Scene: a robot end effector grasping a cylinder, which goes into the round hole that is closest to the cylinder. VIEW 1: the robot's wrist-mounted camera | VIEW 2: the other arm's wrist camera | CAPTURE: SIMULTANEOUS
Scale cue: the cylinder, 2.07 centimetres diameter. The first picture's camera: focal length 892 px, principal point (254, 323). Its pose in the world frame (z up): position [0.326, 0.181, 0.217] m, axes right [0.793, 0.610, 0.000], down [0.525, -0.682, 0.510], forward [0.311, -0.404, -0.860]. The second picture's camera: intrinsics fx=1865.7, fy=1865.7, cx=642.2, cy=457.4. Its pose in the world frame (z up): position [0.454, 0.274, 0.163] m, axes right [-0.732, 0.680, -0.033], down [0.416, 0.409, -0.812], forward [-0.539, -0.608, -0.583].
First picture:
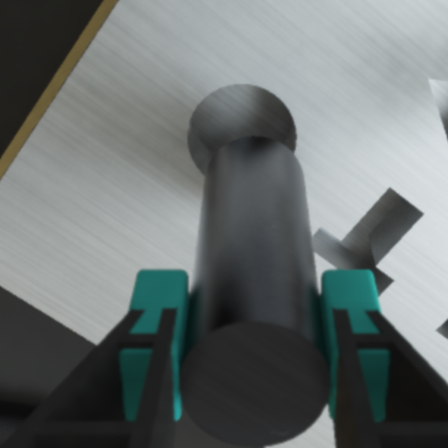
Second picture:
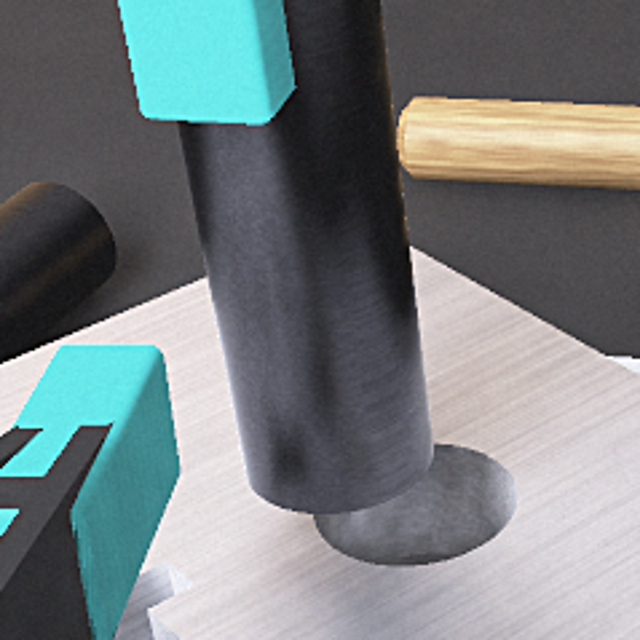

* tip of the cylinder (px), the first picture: (254, 184)
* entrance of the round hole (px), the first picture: (242, 138)
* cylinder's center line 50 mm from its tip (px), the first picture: (254, 305)
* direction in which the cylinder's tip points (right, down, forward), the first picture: [0.00, -0.51, 0.86]
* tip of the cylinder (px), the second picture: (340, 457)
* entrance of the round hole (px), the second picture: (416, 502)
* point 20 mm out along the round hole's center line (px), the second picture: (396, 352)
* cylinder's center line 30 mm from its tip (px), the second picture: (302, 214)
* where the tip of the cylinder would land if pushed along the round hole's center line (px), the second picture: (348, 511)
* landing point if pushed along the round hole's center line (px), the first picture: (254, 171)

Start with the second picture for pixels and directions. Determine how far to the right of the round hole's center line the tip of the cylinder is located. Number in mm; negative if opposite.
-7.6
